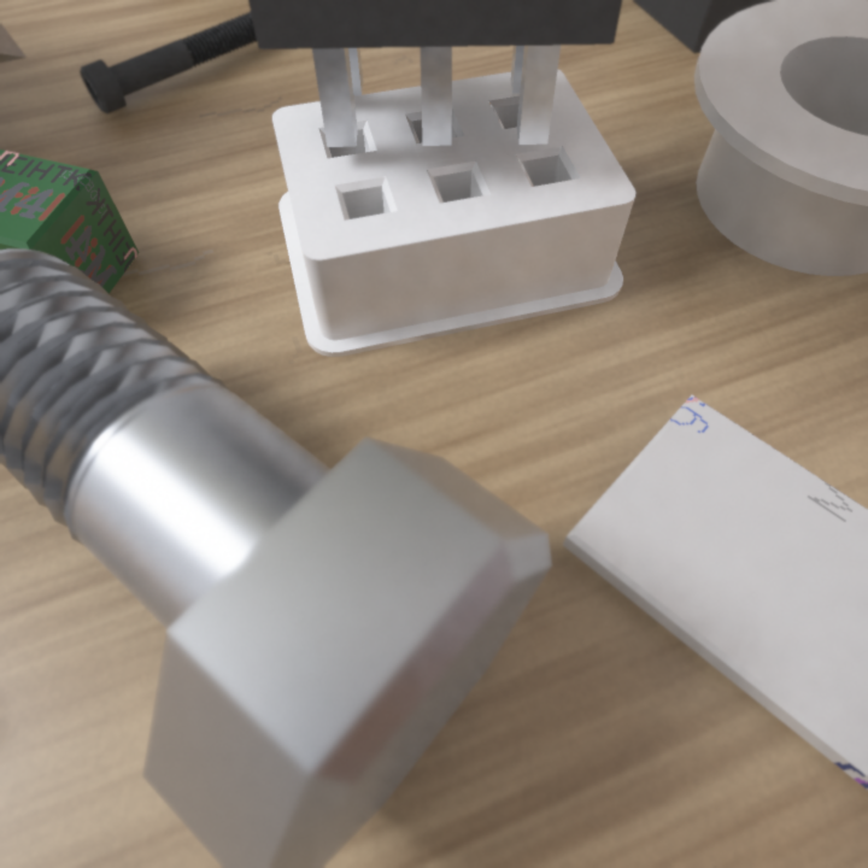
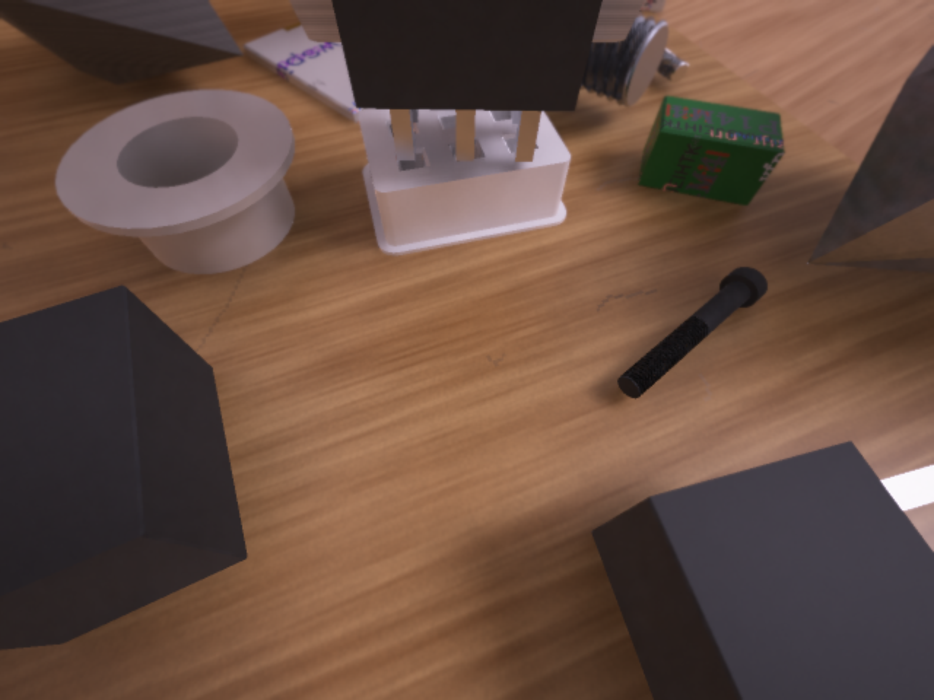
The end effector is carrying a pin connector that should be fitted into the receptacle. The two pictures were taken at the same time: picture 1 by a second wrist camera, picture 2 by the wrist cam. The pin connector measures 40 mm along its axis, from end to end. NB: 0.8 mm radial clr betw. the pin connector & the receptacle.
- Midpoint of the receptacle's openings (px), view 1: (445, 152)
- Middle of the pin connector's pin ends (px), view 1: (437, 111)
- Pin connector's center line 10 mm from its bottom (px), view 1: (436, 30)
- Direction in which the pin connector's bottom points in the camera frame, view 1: [0.01, 0.57, 0.82]
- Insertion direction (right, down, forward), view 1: [0.00, 0.51, 0.86]
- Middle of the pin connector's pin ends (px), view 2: (465, 135)
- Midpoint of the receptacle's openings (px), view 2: (460, 134)
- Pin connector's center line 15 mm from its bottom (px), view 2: (465, 61)
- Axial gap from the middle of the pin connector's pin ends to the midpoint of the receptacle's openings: 0.0026 m
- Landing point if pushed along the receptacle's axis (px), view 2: (465, 147)
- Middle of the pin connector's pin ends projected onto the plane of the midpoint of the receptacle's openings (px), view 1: (436, 129)
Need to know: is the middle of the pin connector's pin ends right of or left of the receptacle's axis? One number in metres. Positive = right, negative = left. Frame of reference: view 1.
-0.0012
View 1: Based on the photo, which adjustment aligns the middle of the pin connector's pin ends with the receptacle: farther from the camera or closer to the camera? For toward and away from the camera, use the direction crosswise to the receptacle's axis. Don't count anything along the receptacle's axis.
Closer
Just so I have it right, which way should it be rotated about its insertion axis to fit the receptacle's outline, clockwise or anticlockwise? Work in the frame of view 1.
Anticlockwise
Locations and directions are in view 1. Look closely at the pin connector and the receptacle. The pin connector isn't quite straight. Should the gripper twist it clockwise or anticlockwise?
anticlockwise
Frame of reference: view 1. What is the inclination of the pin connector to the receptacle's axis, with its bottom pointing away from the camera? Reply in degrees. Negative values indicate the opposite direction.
-4
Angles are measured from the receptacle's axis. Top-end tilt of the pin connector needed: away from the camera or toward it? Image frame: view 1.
The top end needs tilting 4° toward the camera.
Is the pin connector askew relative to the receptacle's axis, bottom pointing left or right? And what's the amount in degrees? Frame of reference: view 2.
1° left
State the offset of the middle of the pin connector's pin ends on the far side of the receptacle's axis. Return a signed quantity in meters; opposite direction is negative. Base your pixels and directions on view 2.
-0.0048
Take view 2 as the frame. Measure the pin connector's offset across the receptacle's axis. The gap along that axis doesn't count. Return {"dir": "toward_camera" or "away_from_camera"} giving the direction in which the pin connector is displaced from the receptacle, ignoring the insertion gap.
{"dir": "toward_camera"}
